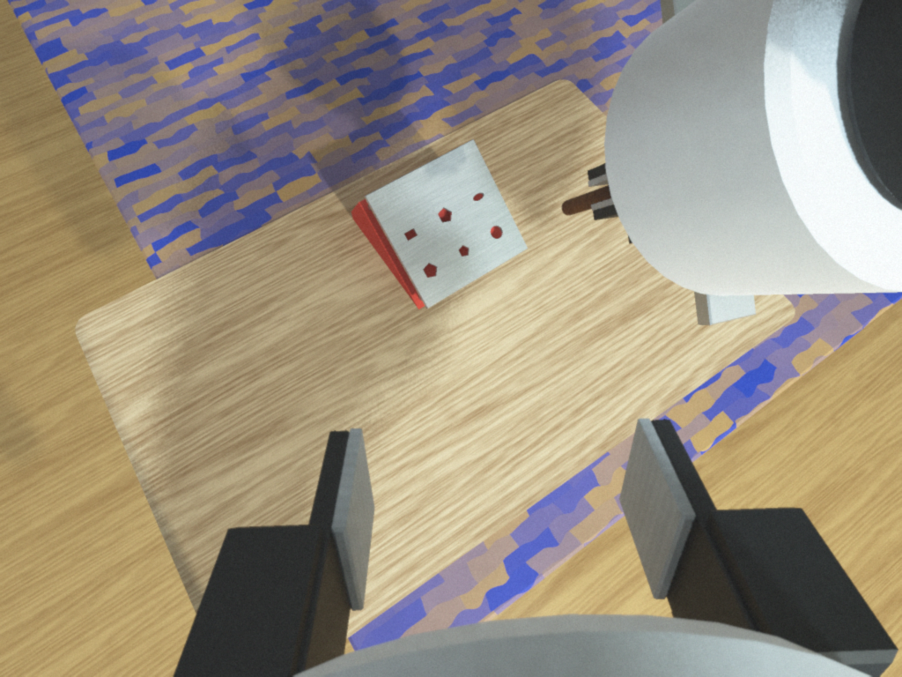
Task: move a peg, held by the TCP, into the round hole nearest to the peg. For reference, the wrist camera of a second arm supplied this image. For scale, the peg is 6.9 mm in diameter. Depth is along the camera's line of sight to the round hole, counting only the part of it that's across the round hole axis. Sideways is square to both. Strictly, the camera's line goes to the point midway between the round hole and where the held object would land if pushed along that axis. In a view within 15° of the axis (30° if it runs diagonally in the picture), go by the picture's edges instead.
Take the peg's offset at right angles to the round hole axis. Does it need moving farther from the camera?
Yes.
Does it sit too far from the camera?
No.
